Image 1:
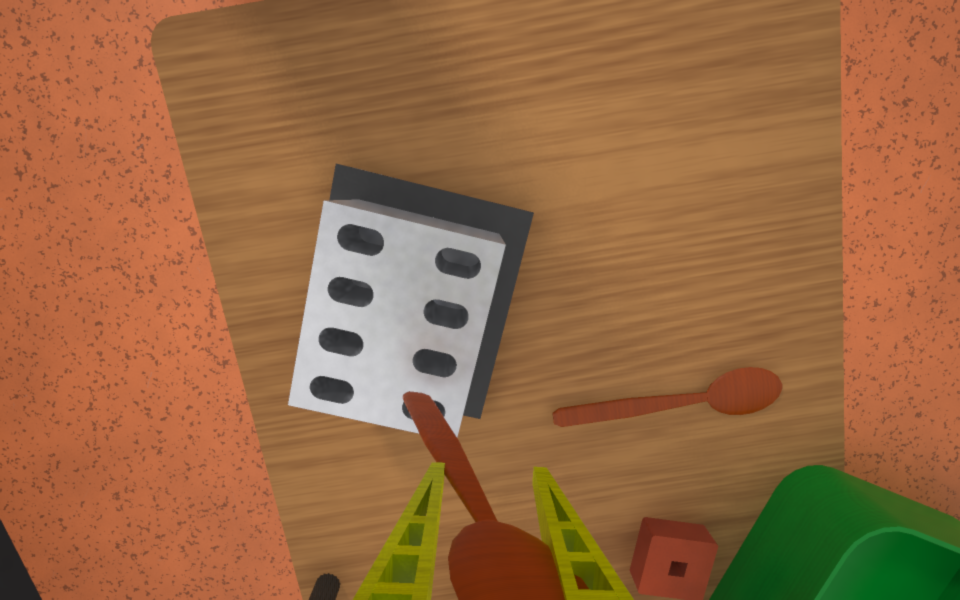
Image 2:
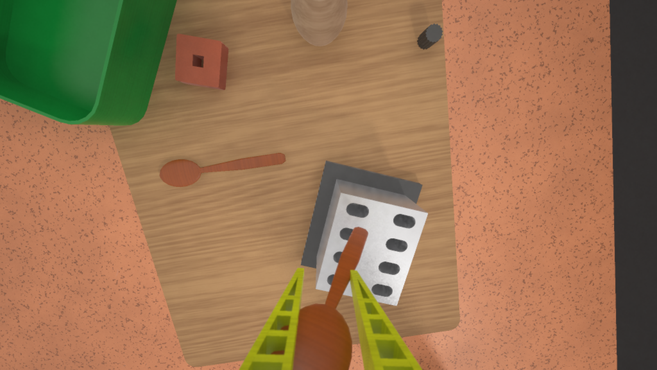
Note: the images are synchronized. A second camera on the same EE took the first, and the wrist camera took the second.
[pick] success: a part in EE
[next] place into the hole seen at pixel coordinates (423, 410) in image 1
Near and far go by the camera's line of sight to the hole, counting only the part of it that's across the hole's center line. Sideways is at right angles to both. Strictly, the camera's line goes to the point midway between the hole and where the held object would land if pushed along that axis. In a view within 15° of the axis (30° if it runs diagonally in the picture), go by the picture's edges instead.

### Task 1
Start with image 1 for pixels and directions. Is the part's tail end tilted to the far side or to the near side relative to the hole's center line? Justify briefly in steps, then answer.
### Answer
Leading end at [414, 394]
50 mm back along its center line: [447, 452]
If it were straight, that would be at [393, 463]
The difference has a component of 19.2 px to the near side
At about 3.15 px/mm, that's 19.2 / 3.15 = 6.1 mm
Its tail end leans asin(6.1 / 50) = 7° that way, so its leading end points to the far side
=> Near side
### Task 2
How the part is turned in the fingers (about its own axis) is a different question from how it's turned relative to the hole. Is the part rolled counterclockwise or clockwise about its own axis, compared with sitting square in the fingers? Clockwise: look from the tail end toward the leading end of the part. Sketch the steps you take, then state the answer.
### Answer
Across its leading end, its midline runs from [406, 393] to [423, 395]
Square in the fingers, that would run from [406, 395] to [423, 394]
So it's rolled about 11° clockwise
=> Clockwise
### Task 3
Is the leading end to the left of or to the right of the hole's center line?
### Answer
Left
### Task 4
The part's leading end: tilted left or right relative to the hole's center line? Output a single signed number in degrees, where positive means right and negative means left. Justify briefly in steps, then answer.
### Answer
Leading end at [414, 394]
50 mm back along its center line: [447, 452]
If it were straight, that would be at [393, 463]
The difference has a component of 49.6 px right
At about 3.44 px/mm, that's 49.6 / 3.44 = 14.4 mm
Its tail end leans asin(14.4 / 50) = 17° that way, so its leading end points left
=> -17
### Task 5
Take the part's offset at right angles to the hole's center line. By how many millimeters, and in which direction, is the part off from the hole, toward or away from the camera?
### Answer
10.3 mm toward the camera
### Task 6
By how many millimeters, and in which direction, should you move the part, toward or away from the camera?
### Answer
10.3 mm away from the camera
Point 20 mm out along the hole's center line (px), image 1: [417, 432]
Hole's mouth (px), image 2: [357, 210]
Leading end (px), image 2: [361, 229]
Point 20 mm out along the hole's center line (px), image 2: [361, 219]
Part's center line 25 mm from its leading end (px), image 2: [355, 244]
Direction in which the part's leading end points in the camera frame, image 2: [0.30, -0.23, 0.93]
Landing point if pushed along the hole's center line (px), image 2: [359, 224]
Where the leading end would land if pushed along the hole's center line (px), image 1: [418, 384]
